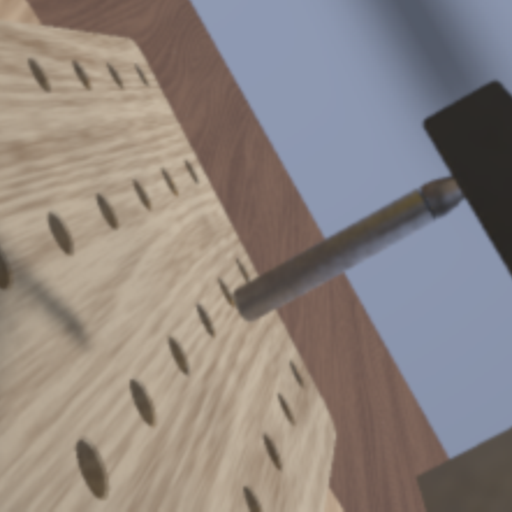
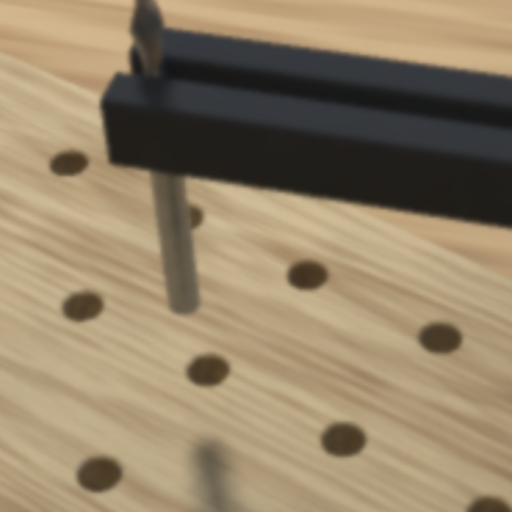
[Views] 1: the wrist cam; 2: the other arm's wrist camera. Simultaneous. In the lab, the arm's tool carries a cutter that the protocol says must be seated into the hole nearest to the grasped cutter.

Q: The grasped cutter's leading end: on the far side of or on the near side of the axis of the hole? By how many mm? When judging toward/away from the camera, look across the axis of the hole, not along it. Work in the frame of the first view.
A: Near side, 2.3 mm

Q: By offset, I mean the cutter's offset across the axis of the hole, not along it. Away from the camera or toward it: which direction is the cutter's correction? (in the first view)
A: Away from the camera.

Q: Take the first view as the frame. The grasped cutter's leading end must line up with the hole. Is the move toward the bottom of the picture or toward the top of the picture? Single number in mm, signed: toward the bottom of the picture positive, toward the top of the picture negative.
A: 4.7

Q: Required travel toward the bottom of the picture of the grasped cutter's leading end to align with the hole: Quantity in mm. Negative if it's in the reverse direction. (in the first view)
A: 4.7

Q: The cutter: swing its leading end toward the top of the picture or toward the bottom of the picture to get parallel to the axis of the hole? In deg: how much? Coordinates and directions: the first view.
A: Up, 1 deg

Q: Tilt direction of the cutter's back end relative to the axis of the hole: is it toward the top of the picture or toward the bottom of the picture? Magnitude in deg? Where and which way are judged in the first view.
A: Up, 1 deg
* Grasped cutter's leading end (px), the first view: (239, 307)
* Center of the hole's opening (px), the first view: (143, 401)
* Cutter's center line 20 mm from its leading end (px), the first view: (375, 232)
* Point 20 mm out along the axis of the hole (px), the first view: (276, 332)
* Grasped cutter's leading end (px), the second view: (184, 305)
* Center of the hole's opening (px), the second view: (208, 369)
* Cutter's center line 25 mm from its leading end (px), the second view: (166, 171)
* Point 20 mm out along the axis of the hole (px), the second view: (196, 268)
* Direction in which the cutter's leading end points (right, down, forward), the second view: [0.08, 0.79, 0.61]
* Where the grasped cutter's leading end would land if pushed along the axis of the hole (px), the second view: (195, 394)
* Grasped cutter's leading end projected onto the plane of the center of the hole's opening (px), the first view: (122, 369)

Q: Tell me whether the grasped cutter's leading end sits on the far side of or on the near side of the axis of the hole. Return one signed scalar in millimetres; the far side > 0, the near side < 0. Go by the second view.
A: -4.7

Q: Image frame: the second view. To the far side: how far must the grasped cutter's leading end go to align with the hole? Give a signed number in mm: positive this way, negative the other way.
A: 4.7
